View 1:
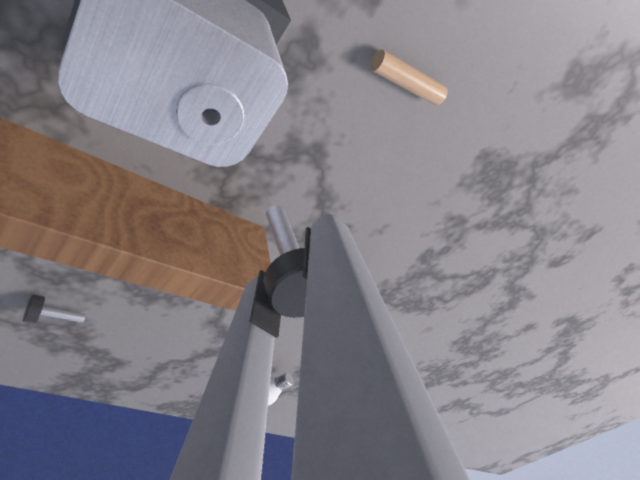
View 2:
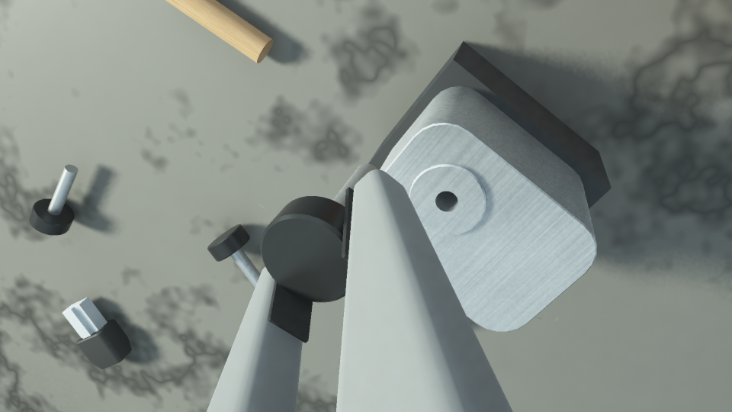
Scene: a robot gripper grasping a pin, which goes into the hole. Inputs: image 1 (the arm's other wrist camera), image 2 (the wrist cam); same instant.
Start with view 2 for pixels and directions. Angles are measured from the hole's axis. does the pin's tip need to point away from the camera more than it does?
yes
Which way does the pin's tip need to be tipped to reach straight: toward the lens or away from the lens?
Away from the lens, by 7°.
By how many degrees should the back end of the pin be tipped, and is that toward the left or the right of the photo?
3°, toward the right.
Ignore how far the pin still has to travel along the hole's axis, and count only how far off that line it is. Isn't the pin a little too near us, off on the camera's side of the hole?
Yes
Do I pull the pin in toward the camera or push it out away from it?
Push it out away from the camera, 10 mm.
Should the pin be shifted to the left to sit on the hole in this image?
No
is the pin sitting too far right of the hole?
no
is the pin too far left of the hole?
yes
